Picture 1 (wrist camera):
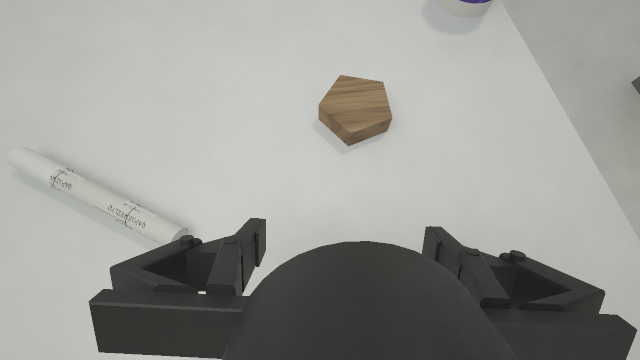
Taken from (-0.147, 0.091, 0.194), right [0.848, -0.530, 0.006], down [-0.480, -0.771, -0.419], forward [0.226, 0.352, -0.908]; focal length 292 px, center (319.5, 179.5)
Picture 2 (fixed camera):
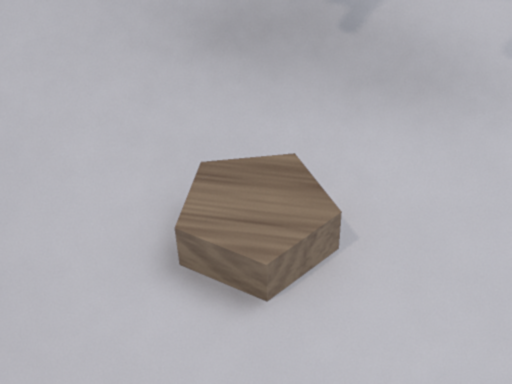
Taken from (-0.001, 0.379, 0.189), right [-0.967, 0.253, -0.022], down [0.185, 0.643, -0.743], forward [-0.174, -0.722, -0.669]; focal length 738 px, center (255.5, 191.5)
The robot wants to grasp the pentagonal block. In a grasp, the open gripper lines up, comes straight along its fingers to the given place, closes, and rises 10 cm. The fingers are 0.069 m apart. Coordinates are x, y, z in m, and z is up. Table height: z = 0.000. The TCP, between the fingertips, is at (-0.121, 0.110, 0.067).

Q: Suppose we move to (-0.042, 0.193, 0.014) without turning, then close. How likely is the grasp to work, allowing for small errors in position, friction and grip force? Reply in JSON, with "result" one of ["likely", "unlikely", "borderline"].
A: {"result": "borderline"}

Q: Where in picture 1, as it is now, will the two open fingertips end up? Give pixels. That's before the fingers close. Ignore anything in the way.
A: (318, 107) and (408, 111)

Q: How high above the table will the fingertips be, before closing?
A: 0.014 m
